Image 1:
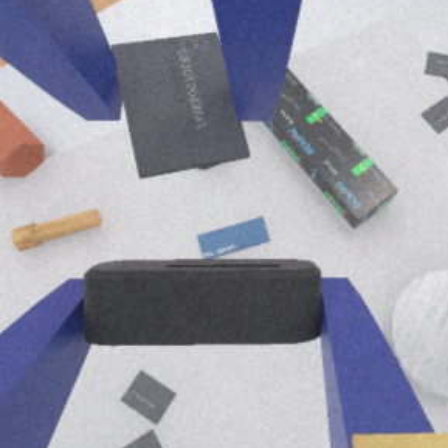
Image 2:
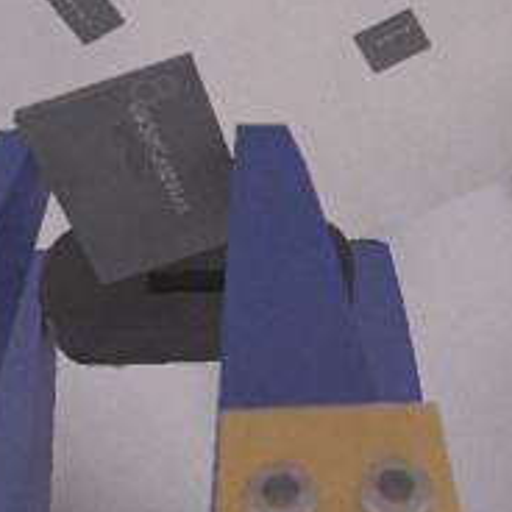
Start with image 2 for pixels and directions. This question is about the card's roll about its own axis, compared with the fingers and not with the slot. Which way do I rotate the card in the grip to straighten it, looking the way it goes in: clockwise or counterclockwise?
clockwise
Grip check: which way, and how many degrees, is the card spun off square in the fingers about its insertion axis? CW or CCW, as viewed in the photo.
CCW 9.1°
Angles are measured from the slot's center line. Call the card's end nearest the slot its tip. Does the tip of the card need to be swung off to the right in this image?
No.
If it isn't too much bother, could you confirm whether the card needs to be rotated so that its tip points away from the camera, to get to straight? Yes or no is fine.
Yes
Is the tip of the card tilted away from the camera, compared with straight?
No
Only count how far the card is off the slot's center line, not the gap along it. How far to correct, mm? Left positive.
-6 mm
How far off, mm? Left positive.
6 mm
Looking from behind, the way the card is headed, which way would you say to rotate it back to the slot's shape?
Clockwise.
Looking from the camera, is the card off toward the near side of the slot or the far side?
Near side
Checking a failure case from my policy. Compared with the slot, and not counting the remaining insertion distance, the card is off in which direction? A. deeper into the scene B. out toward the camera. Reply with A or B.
B
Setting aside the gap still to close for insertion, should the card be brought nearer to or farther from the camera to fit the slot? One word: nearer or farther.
farther
